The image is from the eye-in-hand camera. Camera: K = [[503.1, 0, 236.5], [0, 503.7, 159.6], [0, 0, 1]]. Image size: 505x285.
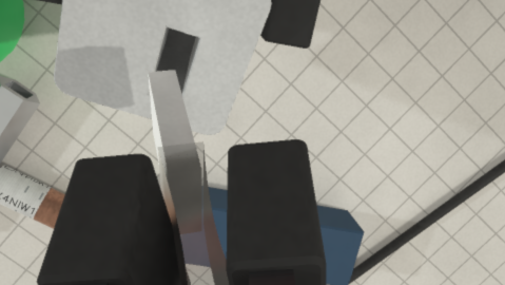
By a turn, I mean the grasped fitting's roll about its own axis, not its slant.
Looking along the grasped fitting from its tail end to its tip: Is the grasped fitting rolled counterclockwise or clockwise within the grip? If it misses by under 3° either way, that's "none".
Clockwise
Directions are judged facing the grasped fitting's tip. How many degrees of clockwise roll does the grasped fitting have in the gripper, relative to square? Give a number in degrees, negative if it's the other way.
-9.6
